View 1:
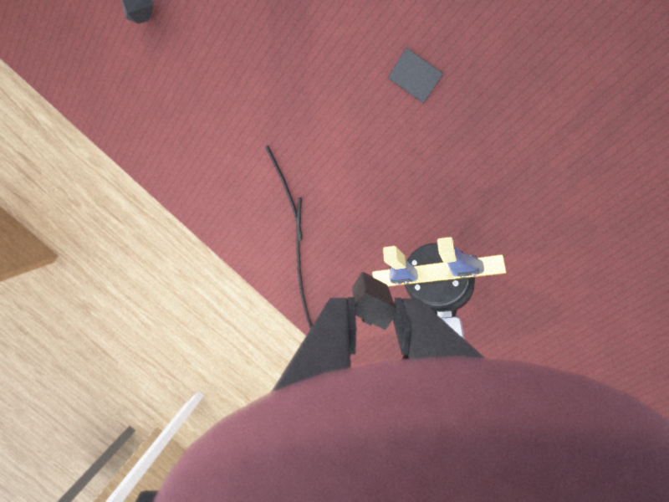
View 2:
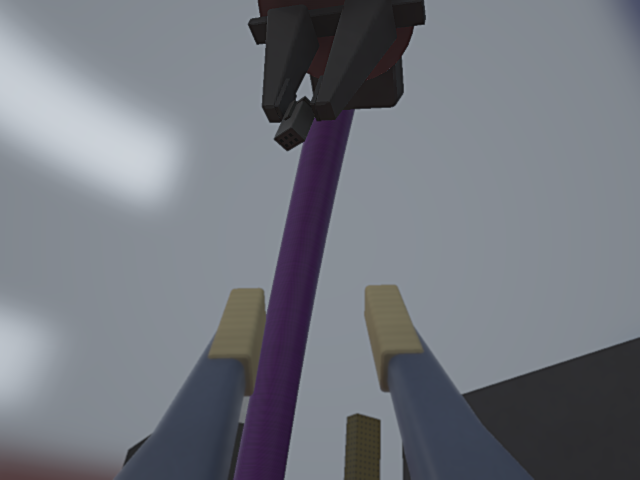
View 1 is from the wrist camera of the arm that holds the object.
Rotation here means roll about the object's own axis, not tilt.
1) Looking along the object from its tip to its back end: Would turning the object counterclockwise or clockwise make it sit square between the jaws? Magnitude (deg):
clockwise, 30°

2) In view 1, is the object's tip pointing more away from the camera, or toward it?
away
